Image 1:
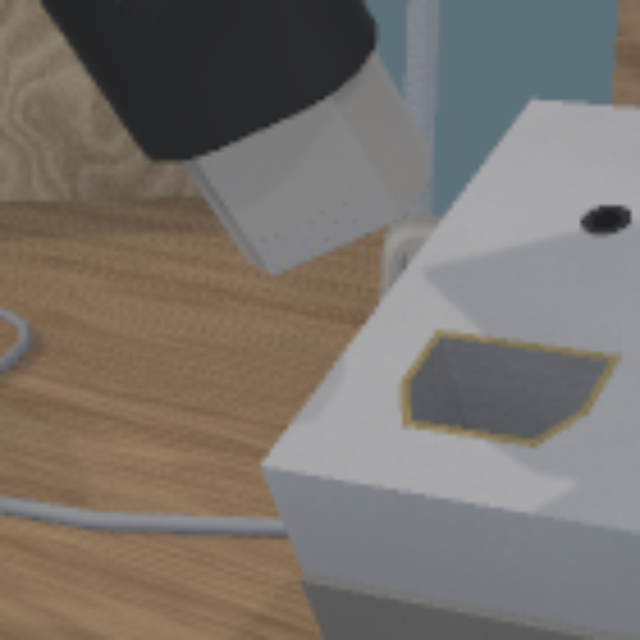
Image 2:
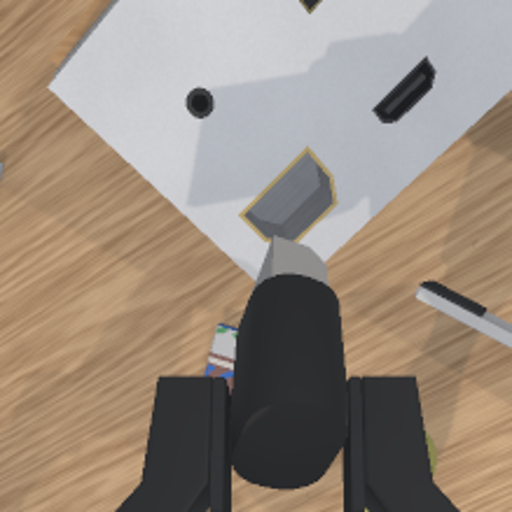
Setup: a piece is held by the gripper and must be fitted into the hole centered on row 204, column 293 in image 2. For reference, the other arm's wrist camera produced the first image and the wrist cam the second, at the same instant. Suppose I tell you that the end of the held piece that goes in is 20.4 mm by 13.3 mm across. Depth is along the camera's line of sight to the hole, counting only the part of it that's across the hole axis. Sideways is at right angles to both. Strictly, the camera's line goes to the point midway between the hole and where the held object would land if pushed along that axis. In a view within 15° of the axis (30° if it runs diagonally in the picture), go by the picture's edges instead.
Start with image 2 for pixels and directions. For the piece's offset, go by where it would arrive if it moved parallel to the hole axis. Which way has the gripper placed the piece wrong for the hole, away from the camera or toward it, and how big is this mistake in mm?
Away from the camera, 6 mm.

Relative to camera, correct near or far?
Near

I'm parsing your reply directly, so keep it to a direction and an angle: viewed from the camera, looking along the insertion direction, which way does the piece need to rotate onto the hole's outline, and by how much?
clockwise 29.5°

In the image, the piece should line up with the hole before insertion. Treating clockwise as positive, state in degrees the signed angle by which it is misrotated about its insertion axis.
-29.5°

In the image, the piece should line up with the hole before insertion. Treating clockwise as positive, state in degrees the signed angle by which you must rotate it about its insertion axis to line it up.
+29.5°

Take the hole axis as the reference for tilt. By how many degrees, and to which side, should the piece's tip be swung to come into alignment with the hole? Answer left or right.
14.6 degrees, left

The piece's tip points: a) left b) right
b

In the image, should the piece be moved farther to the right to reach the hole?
Yes

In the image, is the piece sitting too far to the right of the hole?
No

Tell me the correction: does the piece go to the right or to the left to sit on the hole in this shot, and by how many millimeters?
To the right, 10 millimeters

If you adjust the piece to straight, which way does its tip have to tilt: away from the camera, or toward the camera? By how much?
Away from the camera, 5.3 degrees

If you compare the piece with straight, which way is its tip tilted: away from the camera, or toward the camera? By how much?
Toward the camera, 5.3 degrees
